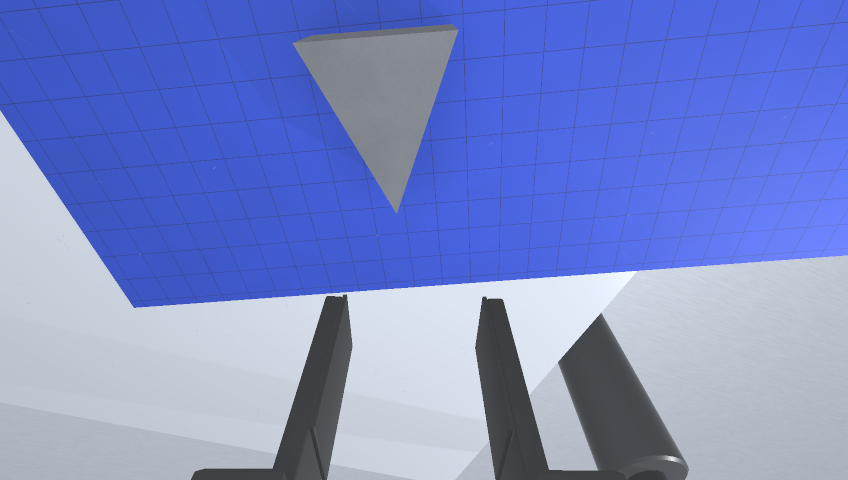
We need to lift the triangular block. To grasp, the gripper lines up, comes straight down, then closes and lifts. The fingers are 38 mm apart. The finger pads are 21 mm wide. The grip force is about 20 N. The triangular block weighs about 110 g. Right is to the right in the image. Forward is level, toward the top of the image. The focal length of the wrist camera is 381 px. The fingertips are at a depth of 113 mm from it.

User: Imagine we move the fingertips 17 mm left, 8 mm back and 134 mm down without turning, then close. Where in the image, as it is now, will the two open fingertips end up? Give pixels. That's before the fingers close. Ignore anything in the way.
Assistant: (358, 169) and (421, 171)

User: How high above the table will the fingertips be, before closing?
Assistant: 9 mm

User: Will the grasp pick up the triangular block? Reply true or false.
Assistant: true

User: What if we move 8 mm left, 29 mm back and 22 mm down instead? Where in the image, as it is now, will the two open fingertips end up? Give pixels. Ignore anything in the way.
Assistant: (345, 333) and (444, 335)

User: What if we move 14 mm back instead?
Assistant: (354, 354) and (474, 355)

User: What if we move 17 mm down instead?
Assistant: (357, 285) and (472, 286)

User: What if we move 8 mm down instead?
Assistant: (354, 301) and (475, 303)

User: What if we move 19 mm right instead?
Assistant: (415, 320) and (543, 322)

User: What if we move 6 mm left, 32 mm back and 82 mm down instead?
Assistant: (369, 252) and (442, 254)

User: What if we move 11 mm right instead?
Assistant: (386, 321) and (514, 322)
